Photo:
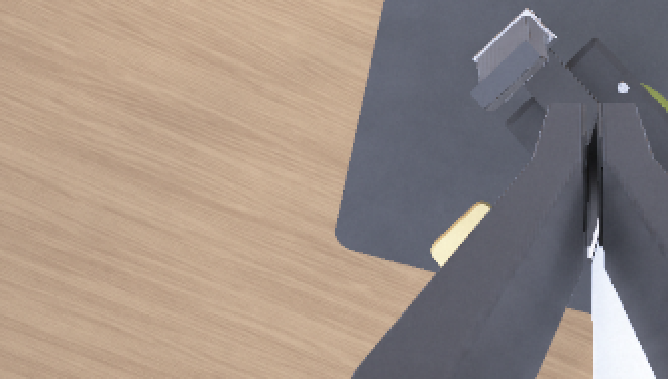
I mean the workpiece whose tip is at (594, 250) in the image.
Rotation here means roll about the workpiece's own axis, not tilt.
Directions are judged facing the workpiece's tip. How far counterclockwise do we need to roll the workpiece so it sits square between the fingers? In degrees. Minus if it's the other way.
-15.1
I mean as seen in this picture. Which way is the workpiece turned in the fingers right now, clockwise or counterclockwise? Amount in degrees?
15.1 deg clockwise
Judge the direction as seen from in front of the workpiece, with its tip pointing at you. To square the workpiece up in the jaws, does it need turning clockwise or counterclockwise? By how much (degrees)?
15.1 deg clockwise
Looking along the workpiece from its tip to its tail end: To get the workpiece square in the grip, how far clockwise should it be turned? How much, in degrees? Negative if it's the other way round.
15.1
